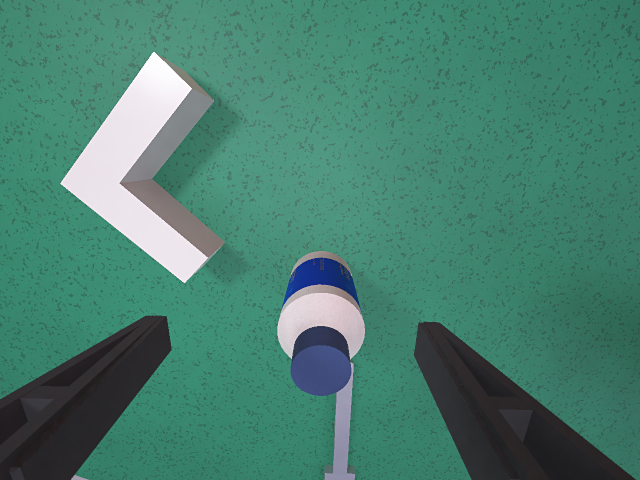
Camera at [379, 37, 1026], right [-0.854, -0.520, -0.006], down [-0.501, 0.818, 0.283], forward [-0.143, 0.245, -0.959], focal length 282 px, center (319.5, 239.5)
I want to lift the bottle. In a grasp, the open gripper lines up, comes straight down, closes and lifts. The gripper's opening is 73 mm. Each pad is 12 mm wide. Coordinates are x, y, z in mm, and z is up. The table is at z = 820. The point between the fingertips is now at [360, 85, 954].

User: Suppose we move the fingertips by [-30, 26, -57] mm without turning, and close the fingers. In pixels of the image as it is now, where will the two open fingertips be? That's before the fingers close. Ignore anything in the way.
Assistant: [259, 329] and [398, 333]

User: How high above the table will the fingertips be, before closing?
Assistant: 77 mm

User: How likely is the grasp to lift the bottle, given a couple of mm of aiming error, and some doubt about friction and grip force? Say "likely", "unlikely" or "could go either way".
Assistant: likely

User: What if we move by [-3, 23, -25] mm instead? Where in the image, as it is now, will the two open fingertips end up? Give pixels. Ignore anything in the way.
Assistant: [186, 340] and [366, 344]

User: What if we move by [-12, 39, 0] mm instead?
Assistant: [158, 433] and [375, 438]

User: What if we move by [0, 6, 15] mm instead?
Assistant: [129, 386] and [421, 393]

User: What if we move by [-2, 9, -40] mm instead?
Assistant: [212, 295] and [378, 299]
